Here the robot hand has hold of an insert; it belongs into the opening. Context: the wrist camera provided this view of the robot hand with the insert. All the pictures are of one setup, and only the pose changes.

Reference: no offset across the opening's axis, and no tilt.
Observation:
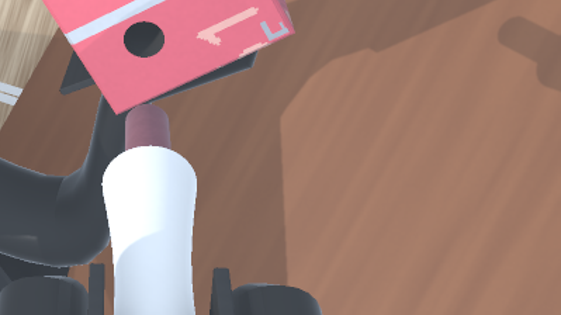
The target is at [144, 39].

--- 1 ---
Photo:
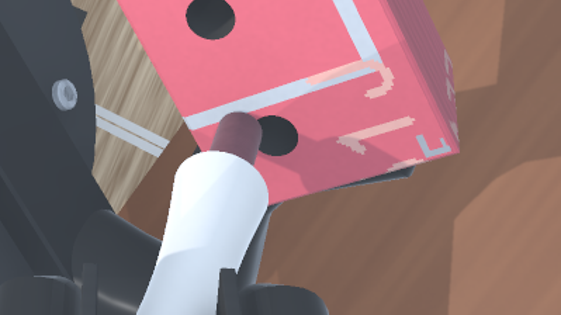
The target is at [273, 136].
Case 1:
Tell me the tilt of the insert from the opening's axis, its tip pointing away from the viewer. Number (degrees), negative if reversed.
0

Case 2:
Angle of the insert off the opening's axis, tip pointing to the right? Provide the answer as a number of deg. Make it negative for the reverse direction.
2

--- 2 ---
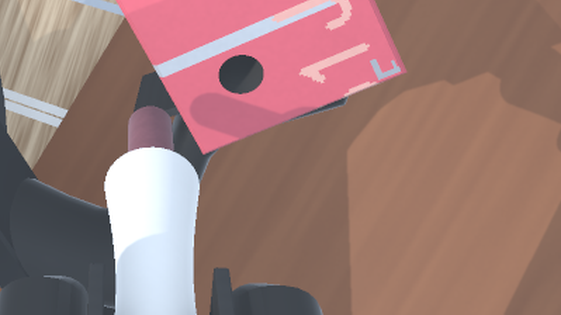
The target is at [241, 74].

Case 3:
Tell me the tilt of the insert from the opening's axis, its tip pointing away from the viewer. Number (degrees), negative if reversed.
1

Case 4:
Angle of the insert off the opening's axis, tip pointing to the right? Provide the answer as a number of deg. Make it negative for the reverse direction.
0

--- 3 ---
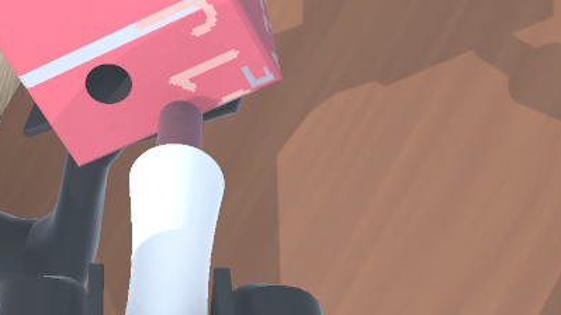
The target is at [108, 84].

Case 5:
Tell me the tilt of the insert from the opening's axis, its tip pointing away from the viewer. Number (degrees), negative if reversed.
-1

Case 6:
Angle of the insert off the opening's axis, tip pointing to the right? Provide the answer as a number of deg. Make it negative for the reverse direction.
4

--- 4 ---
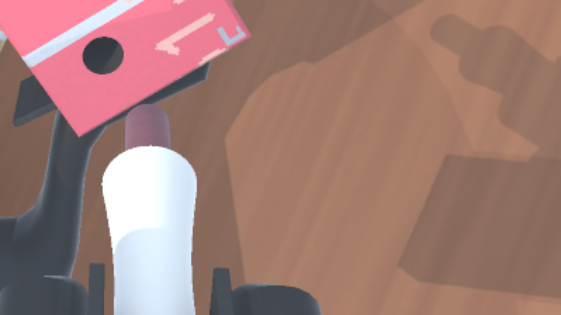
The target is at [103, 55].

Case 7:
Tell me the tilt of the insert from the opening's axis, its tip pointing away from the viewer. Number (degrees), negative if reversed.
-2

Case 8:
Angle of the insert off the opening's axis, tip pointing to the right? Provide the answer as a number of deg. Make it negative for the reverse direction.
8

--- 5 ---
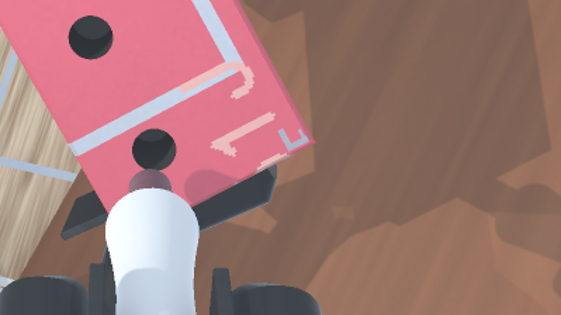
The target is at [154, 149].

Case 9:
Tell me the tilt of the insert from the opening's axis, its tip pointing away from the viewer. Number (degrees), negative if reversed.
-2

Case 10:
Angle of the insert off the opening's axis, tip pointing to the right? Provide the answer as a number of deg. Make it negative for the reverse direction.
1

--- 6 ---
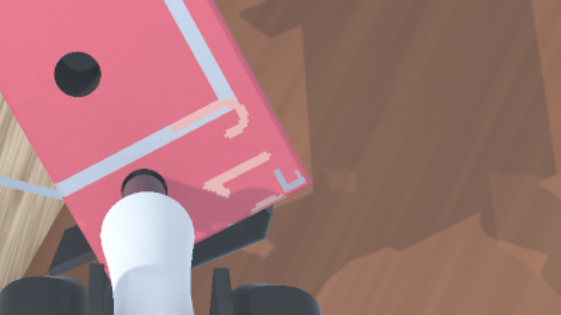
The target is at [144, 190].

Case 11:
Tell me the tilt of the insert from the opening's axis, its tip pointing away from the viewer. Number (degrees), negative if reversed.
0

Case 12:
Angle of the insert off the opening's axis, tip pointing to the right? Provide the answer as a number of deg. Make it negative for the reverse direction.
0

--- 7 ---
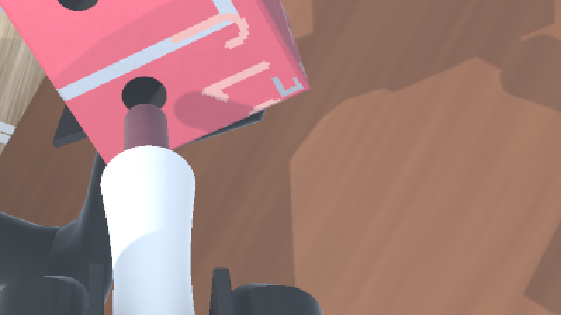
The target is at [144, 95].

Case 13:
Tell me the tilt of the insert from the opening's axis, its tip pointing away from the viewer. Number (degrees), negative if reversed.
0

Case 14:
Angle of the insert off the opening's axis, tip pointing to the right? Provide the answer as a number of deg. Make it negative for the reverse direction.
0
